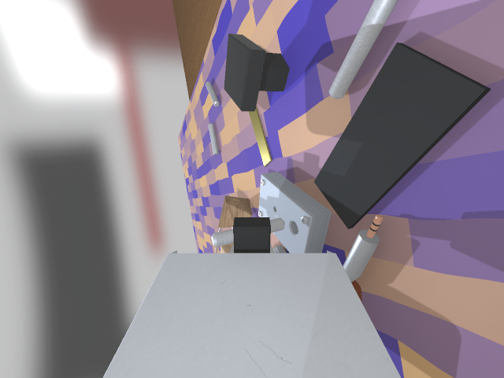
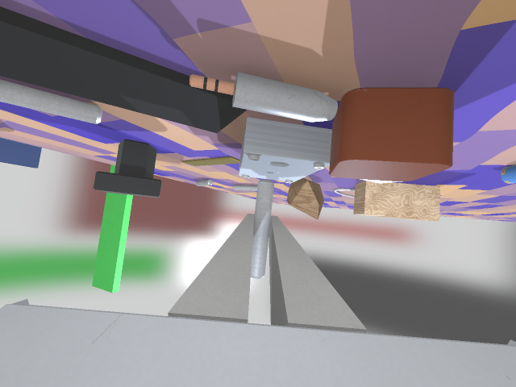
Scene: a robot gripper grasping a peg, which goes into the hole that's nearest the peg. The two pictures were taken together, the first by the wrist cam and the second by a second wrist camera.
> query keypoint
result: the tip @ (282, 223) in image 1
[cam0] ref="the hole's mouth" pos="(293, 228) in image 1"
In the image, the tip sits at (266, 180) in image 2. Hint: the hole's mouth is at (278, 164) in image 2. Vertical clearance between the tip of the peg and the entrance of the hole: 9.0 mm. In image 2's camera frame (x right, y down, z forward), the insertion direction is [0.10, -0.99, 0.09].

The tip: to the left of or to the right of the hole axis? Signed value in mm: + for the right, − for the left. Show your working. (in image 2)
Tip at (266, 180), hole at (278, 164)
Gap along the axis ≈ 9.0 mm
Pushed straight in, it lands at (268, 163)
Its miss has a component of 10.5 px to the left
Scale that way ≈ 1.87 px/mm
Offset = 10.5 / 1.87 = 5.6 mm
Answer: -5.6
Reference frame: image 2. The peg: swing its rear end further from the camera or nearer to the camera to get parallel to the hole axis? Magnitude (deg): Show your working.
If it were straight, the peg would be seen about 81° from end-on
It's seen about 81° from end-on
Its rear end leans 81 - 81 = 0°
Answer: 0 degrees
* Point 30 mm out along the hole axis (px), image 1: (256, 238)
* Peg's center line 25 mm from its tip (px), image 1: (250, 231)
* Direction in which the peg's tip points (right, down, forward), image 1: [0.91, -0.15, 0.40]
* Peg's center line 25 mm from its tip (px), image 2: (261, 227)
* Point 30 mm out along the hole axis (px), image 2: (273, 220)
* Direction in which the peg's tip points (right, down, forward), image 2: [0.11, -0.99, 0.09]
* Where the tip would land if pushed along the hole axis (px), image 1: (293, 220)
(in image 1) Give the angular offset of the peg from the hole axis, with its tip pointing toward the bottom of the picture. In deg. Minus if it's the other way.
0
